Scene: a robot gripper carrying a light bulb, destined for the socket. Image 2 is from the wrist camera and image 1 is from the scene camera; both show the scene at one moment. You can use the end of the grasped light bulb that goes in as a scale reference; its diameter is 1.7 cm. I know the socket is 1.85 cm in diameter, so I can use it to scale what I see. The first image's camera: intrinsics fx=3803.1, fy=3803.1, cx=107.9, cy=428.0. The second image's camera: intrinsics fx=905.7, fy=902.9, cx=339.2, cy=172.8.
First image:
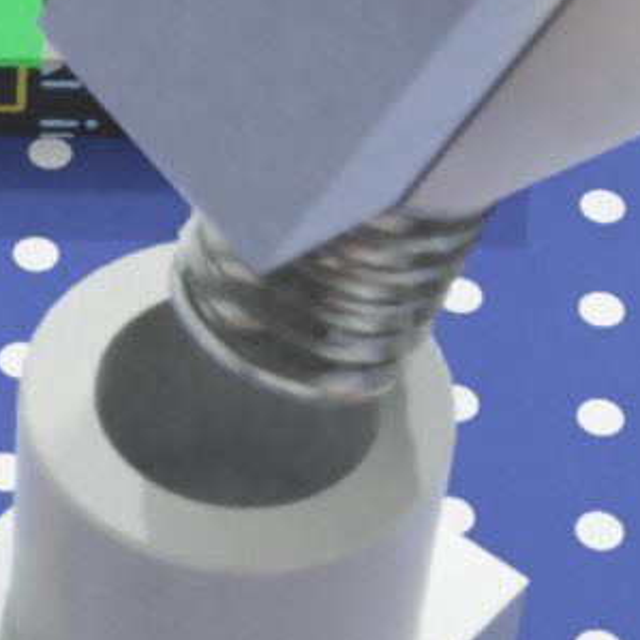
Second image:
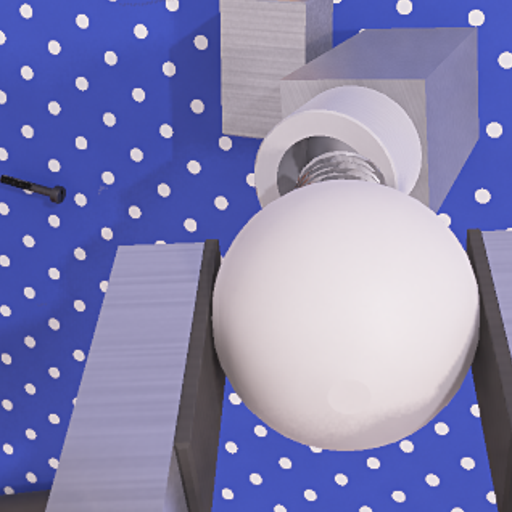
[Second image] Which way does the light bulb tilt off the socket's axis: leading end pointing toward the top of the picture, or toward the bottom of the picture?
up

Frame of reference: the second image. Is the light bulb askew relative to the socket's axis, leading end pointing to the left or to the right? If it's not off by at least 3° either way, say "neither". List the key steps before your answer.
Leading end at x=341, y=191
50 mm back along its center line: x=347, y=361
If it were straight, that would be at x=228, y=315
The difference has a component of 112.3 px to the right
At about 7.41 px/mm, that's 112.3 / 7.41 = 15.2 mm
Its tail end leans asin(15.2 / 50) = 18° that way, so its leading end points to the left
=> left
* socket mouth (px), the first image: x=238, y=395
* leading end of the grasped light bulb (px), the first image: x=286, y=319
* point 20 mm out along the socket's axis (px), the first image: x=262, y=177
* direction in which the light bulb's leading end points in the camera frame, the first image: [-0.33, 0.71, 0.62]
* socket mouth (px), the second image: x=323, y=183
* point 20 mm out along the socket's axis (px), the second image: x=286, y=221
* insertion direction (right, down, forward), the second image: [0.29, -0.30, 0.91]
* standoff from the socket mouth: 3.6 mm
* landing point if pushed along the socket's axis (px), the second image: x=346, y=185
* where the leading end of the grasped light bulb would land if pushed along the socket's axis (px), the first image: x=281, y=357

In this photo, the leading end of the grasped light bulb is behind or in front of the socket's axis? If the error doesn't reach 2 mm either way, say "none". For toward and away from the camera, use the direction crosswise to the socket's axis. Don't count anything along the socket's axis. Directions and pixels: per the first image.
behind

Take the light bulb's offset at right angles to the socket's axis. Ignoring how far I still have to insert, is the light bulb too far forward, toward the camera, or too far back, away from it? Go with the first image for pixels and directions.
It's too far back.

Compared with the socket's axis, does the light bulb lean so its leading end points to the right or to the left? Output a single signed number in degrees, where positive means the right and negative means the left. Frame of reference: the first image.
-16

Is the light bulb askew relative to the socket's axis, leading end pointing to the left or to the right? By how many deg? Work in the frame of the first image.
16° left
